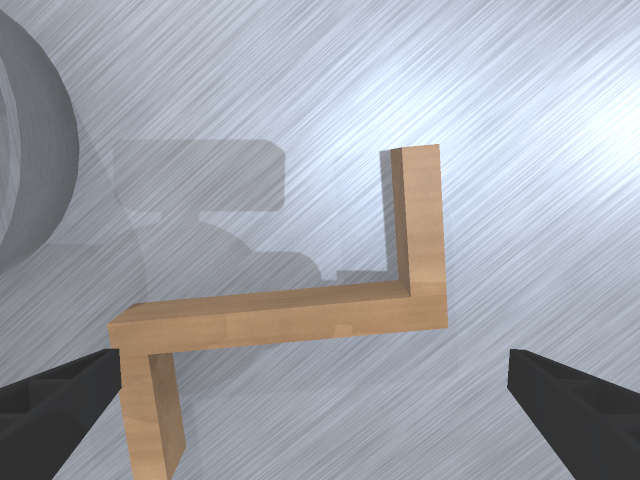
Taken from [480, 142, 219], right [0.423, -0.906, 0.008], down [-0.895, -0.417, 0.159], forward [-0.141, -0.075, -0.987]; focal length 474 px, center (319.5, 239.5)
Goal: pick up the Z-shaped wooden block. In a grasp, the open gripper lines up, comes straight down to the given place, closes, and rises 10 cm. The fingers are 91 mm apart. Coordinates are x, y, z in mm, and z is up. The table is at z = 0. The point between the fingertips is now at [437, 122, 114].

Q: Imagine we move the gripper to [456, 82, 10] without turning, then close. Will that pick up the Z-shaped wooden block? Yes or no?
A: Yes
